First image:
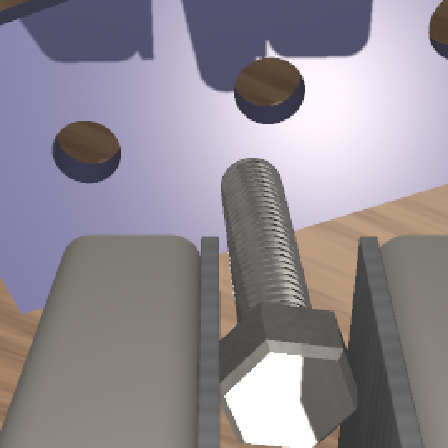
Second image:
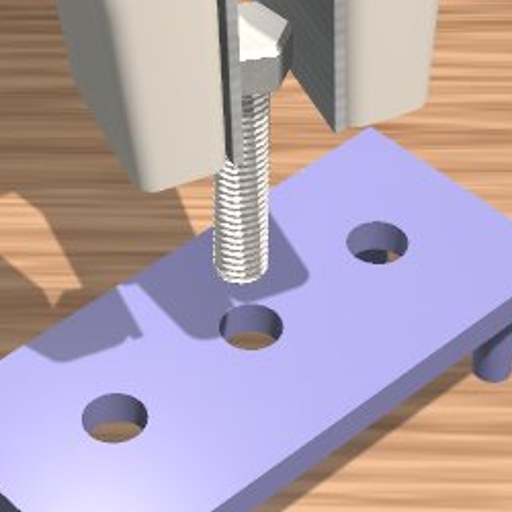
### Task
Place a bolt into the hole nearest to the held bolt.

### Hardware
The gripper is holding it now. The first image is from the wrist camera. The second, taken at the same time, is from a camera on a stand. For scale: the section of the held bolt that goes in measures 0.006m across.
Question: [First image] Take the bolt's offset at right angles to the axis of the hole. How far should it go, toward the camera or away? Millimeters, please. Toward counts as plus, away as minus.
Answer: +3 mm
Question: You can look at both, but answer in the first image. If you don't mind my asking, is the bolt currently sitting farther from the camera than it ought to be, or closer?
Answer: farther
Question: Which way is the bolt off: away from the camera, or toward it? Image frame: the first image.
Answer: away
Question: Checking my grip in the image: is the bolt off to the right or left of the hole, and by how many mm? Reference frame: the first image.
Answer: Left, 3 mm
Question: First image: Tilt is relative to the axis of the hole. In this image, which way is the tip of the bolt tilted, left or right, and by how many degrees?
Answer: Left, 2 degrees
